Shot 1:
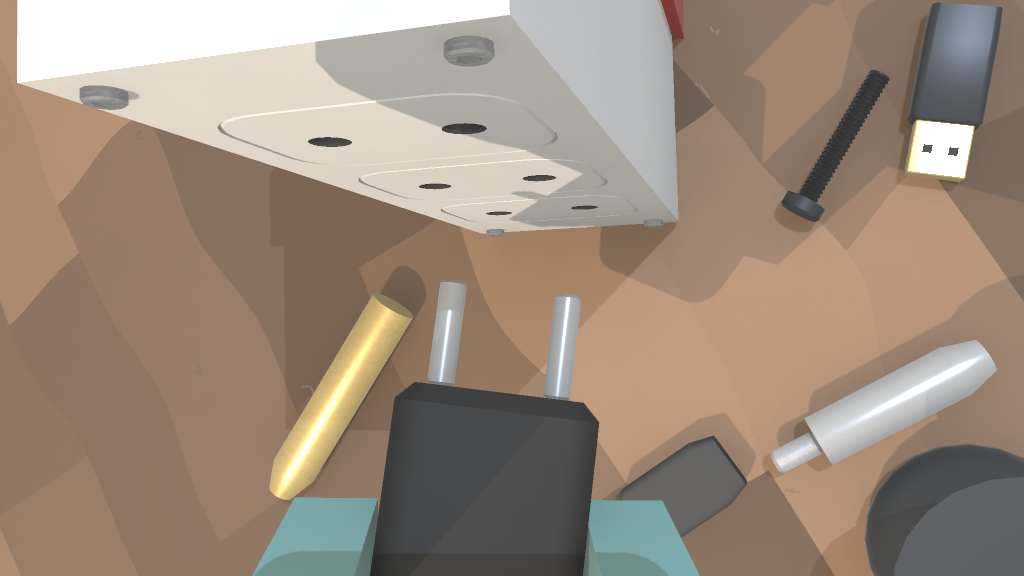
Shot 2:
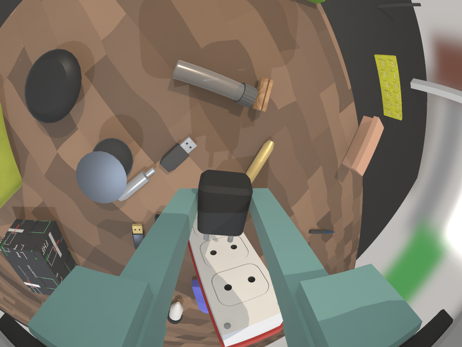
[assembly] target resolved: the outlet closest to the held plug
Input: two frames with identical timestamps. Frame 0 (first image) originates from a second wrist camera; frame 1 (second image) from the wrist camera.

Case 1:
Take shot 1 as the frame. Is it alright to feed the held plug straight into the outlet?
Not yet. Tilt the held plug's back end 8 degrees to the right and 4 degrees away from the viewer, pivoting on its leading end. Roll it 19 degrees anticlockwise, as seen from its back end. Move the held plug 3.8 mm to the left and 5.5 mm away from the viewer. Then push it straight in.
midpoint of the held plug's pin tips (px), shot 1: (511,288)
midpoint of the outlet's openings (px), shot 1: (486,182)
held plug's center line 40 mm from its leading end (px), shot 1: (480,536)
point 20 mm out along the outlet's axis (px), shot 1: (488,298)
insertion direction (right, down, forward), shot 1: [-0.03, -1.00, 0.05]
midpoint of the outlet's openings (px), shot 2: (223,249)
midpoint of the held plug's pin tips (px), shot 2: (218,240)
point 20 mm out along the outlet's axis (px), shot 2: (222,234)
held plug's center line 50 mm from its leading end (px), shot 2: (224,188)
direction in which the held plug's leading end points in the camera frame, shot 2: [-0.12, 0.85, 0.51]
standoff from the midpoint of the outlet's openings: 18.7 mm
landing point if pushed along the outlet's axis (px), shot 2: (219,254)
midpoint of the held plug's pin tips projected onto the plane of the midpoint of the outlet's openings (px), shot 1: (508,176)
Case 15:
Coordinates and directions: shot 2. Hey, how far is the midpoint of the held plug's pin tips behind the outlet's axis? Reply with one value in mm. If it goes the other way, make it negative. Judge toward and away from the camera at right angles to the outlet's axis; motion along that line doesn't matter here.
-5.3
